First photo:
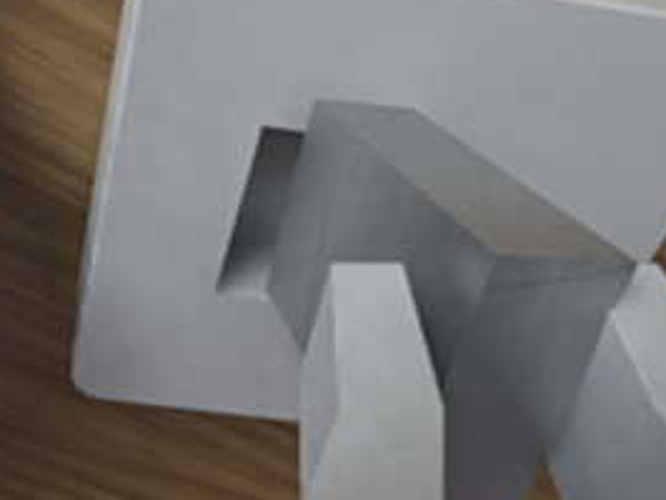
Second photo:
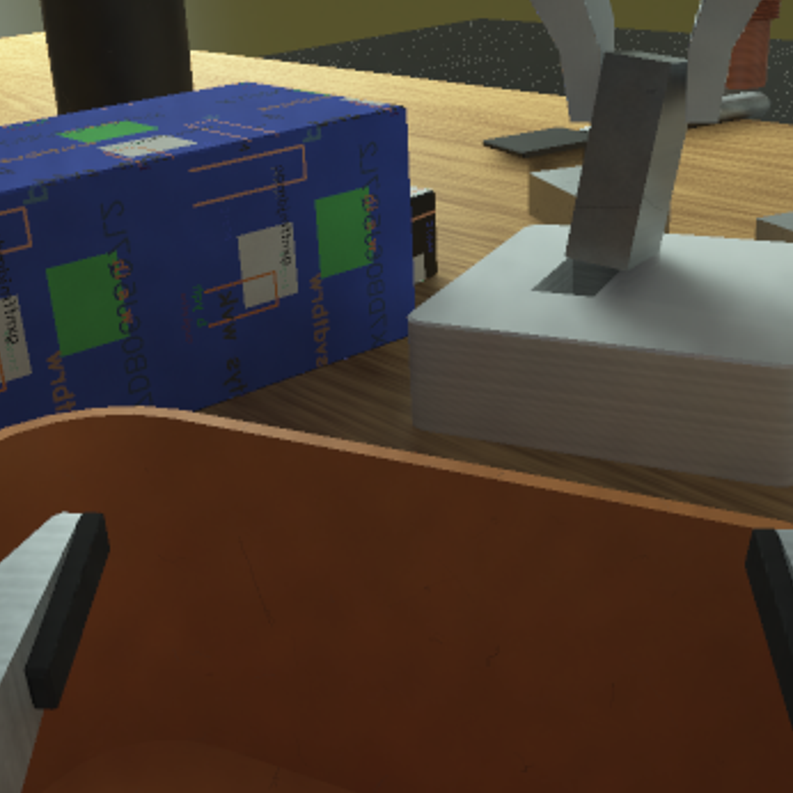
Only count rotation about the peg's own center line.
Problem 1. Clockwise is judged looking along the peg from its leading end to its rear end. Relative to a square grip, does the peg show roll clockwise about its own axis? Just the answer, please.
No
